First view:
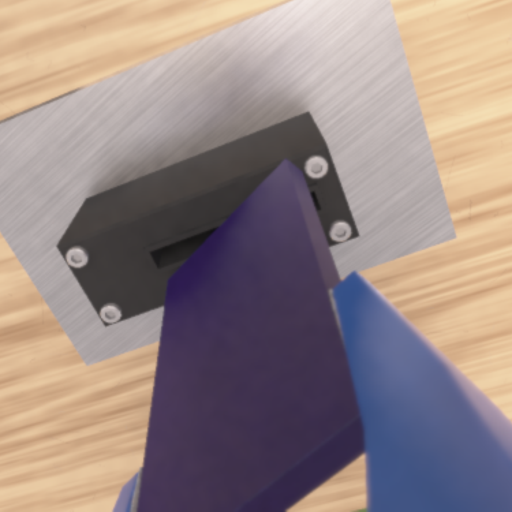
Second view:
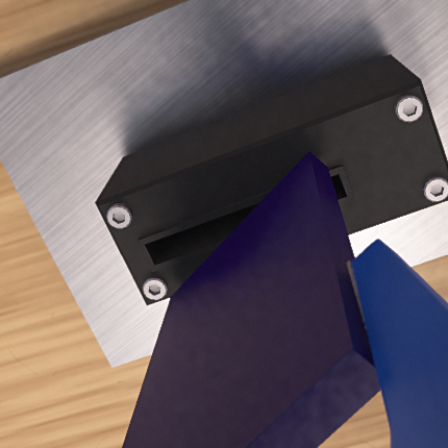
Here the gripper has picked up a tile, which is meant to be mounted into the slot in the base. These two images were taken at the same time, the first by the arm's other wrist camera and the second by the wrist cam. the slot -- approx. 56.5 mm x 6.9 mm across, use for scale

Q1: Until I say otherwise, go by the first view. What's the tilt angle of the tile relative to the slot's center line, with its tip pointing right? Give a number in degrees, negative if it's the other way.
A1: -1
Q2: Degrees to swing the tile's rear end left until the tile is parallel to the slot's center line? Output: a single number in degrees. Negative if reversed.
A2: +1
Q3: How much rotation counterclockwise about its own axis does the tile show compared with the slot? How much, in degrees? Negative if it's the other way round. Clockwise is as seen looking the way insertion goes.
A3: +27
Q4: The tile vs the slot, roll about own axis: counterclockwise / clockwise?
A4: counterclockwise
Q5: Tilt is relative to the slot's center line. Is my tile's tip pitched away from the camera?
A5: No.
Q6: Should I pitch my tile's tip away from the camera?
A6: Yes.
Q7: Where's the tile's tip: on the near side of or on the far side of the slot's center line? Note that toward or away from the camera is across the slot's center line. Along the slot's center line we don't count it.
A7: near side
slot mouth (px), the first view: (234, 231)
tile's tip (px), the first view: (231, 227)
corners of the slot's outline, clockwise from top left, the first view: (149, 252), (314, 190), (321, 209), (158, 269)
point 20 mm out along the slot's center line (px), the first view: (234, 263)
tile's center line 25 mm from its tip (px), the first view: (234, 274)
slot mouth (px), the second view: (244, 220)
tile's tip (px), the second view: (246, 233)
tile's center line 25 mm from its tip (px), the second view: (242, 275)
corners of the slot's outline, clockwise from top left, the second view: (144, 244), (338, 173), (347, 196), (154, 265)
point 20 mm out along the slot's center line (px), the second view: (242, 255)
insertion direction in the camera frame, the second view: [0.02, -0.29, 0.96]
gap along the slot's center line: 2.6 mm
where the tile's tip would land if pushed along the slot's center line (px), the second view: (246, 229)
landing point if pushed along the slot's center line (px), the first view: (231, 223)
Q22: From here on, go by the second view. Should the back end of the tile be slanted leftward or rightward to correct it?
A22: It should be slanted rightward.
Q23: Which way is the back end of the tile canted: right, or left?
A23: It's canted left.
